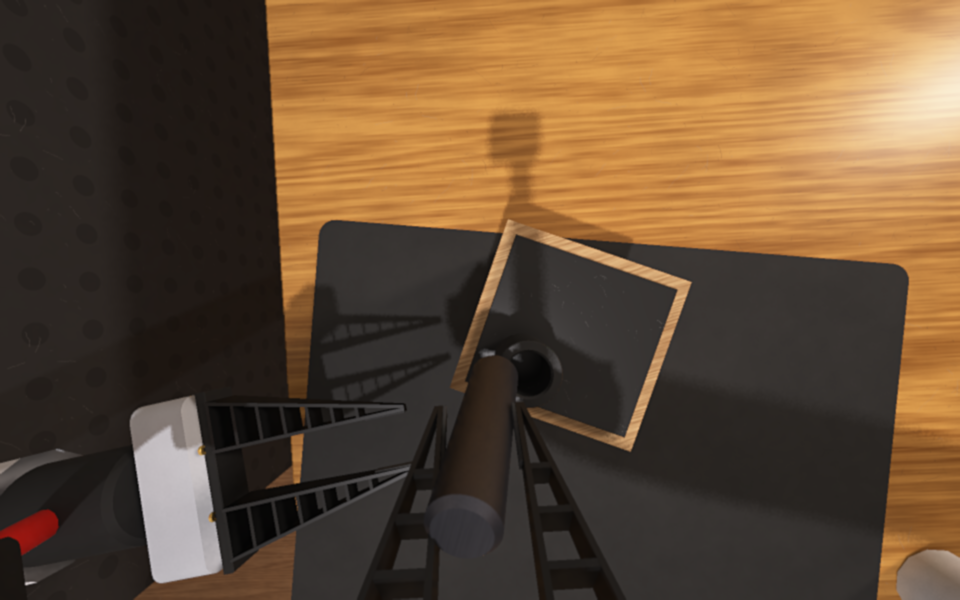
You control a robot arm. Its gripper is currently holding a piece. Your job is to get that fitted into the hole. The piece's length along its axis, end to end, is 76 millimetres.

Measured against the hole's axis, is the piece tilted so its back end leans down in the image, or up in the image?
down
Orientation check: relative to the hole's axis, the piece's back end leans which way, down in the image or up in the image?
down
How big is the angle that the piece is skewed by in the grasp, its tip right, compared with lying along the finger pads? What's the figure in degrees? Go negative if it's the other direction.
+10
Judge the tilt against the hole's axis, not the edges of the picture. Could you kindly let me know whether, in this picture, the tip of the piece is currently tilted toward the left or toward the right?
The tip is tilted toward the right.
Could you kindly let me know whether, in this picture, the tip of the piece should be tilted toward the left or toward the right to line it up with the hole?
The tip should be tilted toward the left.
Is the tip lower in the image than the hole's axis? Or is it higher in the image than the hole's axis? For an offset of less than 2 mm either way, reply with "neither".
neither
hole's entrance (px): (528, 374)
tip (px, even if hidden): (495, 373)
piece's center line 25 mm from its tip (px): (488, 407)
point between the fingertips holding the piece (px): (479, 408)
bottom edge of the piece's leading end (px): (495, 389)
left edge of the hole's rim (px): (506, 374)
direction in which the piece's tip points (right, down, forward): [0.14, -0.32, 0.94]
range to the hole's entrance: 16.8 cm
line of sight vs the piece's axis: 29°
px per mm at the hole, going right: 2.3
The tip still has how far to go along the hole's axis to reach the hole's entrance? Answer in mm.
Unclear when looking along the axis: probably 3 to 21 mm. A look from the side would settle it.
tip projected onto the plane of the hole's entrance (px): (494, 371)
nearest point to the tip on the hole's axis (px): (530, 377)
